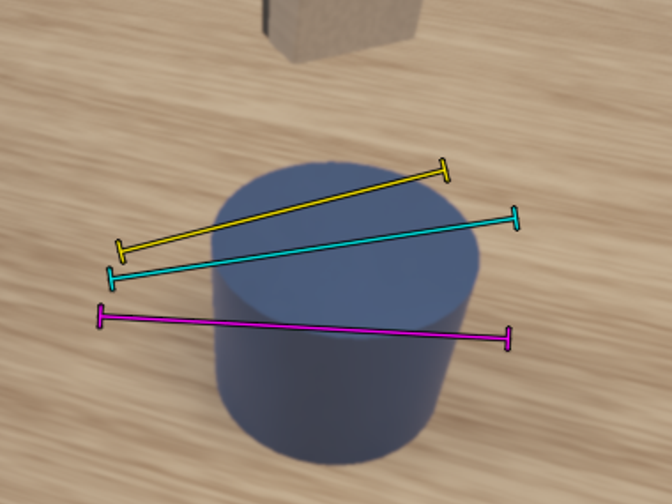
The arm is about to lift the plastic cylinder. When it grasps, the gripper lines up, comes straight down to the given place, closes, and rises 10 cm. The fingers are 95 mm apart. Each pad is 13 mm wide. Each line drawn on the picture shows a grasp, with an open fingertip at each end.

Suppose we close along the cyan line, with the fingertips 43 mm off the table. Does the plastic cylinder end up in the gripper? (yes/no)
yes
